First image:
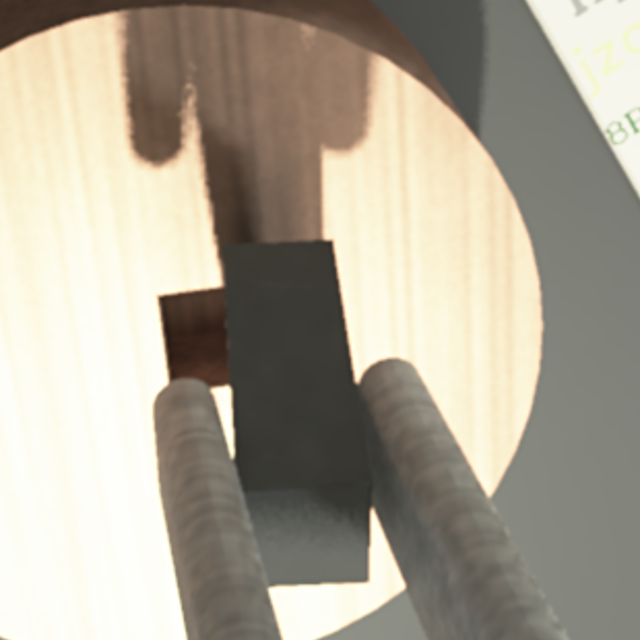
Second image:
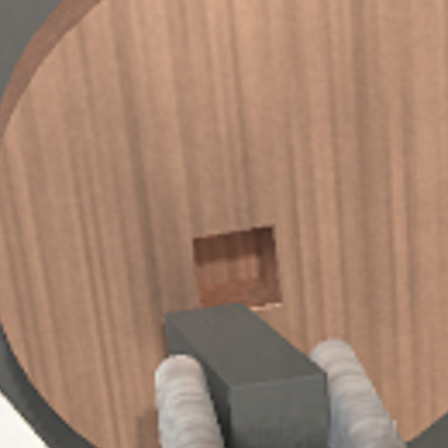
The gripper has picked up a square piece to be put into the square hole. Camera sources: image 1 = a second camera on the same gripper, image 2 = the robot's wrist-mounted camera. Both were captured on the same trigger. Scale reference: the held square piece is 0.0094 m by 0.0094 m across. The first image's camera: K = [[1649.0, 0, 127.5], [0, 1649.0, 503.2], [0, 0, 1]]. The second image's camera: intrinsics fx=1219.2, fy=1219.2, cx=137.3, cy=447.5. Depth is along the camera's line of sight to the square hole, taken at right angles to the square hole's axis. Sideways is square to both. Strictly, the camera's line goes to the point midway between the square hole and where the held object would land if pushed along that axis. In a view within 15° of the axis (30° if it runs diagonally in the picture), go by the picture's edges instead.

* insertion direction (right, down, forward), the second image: [-0.10, -0.43, 0.90]

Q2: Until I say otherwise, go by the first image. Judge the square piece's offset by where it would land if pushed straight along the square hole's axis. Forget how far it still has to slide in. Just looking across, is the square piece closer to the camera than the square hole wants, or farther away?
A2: closer

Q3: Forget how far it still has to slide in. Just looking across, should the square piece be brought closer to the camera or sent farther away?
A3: farther away

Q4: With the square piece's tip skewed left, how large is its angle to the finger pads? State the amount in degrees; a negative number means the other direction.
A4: -6

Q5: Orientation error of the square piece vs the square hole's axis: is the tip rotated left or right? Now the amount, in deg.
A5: right, 5 degrees

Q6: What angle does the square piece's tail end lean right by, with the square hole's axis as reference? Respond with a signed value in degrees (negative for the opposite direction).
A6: -5
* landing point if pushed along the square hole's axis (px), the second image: [199, 330]
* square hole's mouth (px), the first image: [218, 338]
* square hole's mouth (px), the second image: [237, 272]
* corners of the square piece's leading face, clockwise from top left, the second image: [163, 312], [241, 302], [246, 377], [171, 388]

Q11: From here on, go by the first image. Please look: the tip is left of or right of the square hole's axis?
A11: right

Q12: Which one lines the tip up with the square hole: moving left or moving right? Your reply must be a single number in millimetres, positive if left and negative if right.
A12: 6.3
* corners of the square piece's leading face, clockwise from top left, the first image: [222, 243], [333, 237], [333, 331], [226, 337]
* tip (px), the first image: [279, 288]
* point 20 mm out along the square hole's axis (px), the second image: [269, 327]
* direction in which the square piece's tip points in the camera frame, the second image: [-0.16, -0.31, 0.94]

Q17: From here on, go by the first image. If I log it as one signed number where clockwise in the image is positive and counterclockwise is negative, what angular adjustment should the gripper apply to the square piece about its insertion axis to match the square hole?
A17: -3°

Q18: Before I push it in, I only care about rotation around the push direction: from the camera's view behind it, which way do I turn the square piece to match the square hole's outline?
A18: Counterclockwise
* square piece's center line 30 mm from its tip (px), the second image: [270, 416]
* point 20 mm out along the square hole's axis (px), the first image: [240, 444]
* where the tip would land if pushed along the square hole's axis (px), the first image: [271, 263]
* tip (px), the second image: [205, 345]

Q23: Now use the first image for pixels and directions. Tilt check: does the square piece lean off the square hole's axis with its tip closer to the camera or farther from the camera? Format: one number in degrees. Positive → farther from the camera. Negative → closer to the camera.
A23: -6

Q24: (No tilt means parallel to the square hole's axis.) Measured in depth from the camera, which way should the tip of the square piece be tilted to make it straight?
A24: Away from the camera

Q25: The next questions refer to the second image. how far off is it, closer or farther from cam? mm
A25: farther, 4.6 mm
